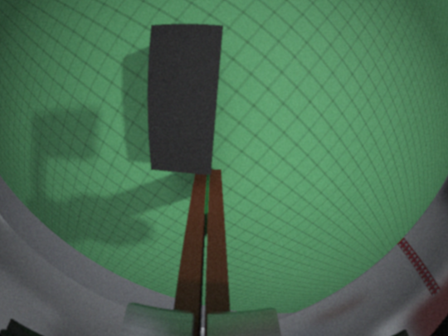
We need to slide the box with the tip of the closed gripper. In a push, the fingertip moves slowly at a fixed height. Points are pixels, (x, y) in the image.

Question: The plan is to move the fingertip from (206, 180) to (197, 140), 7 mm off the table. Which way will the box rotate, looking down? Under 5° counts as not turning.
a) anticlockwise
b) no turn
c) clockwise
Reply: b
